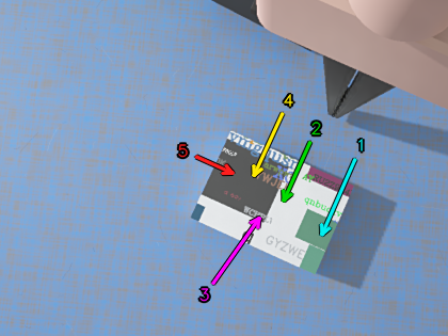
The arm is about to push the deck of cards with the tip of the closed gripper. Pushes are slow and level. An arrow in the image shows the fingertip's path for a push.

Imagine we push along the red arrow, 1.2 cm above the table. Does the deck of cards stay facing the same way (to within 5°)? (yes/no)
yes
